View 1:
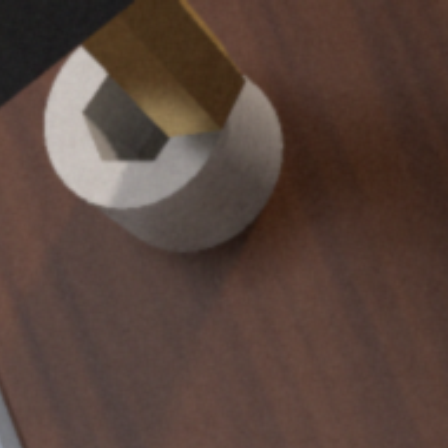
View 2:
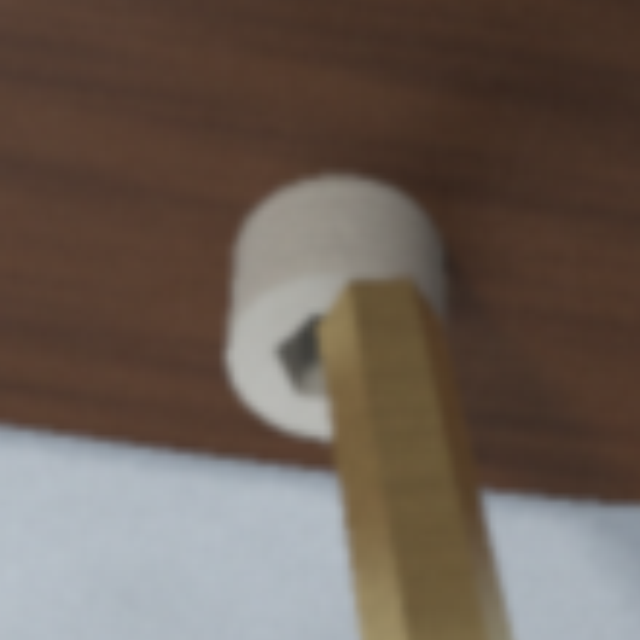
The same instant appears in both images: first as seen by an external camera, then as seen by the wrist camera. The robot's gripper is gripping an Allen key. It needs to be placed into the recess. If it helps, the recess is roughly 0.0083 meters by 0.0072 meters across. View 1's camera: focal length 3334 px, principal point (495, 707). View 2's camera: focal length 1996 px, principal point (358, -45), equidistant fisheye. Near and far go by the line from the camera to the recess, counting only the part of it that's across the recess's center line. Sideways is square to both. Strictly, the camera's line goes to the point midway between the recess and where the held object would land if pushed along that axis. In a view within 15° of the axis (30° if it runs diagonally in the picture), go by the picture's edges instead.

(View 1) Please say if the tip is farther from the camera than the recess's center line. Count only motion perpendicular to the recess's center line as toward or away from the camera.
No
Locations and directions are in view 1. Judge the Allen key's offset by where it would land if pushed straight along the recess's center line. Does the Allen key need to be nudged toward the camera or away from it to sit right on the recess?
Away from it
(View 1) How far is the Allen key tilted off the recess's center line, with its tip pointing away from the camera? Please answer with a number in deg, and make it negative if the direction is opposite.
7
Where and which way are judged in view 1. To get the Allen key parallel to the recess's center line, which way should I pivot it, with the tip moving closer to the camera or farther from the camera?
Closer
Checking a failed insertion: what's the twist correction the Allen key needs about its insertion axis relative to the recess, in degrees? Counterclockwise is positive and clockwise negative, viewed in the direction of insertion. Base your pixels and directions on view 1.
-10°
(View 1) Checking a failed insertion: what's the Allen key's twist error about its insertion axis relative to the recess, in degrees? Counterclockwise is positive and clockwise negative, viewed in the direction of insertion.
10°
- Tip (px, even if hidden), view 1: (195, 89)
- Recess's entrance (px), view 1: (134, 112)
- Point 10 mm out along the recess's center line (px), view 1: (71, 62)
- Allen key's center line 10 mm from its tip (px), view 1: (151, 41)
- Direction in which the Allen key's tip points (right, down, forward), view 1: [0.21, 0.15, 0.97]
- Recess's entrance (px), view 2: (337, 359)
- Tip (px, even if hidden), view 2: (379, 319)
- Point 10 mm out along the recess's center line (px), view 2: (336, 467)
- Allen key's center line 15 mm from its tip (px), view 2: (406, 471)
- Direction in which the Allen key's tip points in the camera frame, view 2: [-0.09, -0.41, 0.91]
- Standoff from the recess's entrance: 1.6 mm
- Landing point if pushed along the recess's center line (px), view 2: (378, 302)
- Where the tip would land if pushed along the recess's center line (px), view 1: (204, 97)
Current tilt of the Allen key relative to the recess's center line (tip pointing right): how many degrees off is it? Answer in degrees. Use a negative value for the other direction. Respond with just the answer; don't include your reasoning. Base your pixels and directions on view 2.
-5
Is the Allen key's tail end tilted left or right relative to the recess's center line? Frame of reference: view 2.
Right
